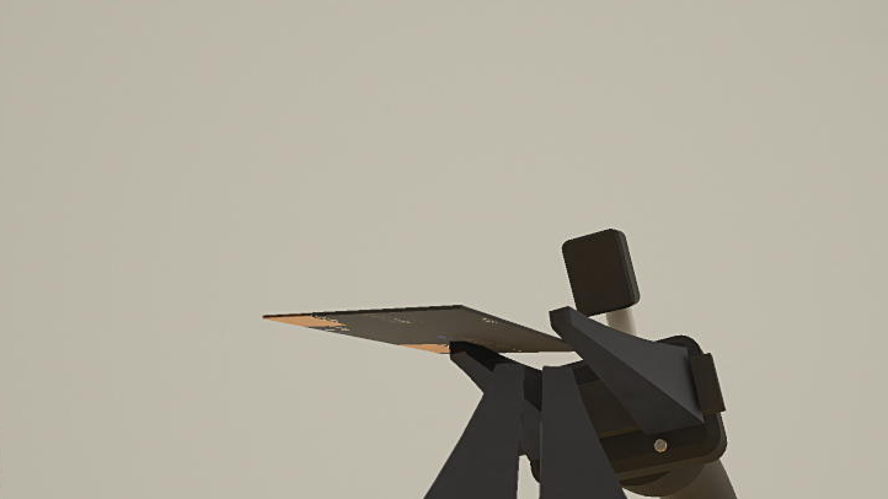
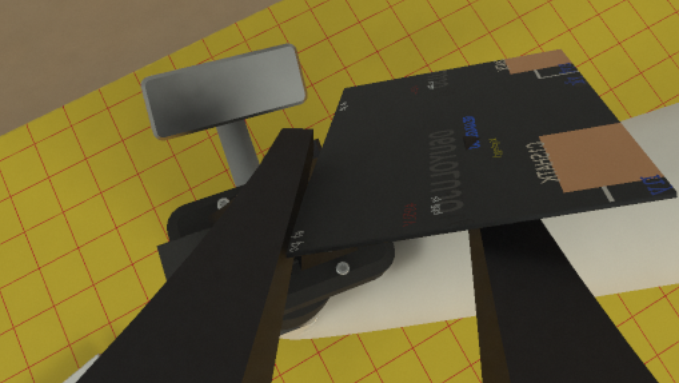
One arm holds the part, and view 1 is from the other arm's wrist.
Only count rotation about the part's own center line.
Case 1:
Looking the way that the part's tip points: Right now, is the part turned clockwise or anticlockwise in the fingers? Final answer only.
anticlockwise
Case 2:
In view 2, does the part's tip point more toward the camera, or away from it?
away
